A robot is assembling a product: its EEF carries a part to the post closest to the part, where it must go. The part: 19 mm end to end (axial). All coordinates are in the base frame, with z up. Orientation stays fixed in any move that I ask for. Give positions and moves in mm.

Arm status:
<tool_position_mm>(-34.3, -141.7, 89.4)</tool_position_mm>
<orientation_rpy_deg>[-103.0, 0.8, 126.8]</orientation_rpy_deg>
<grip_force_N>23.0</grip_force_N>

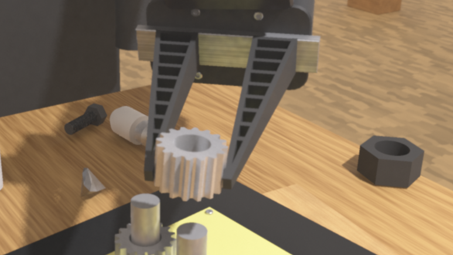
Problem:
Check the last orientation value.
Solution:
[-103.0, 0.8, 126.8]

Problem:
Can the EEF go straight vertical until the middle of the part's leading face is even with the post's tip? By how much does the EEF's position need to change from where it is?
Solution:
(0.0, 0.0, -25.0)
